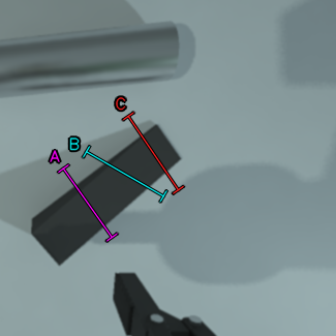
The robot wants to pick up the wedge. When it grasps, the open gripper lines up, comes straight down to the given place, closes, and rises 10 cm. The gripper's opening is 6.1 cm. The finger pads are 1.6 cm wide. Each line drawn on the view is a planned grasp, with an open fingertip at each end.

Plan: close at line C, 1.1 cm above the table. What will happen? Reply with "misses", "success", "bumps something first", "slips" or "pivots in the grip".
misses
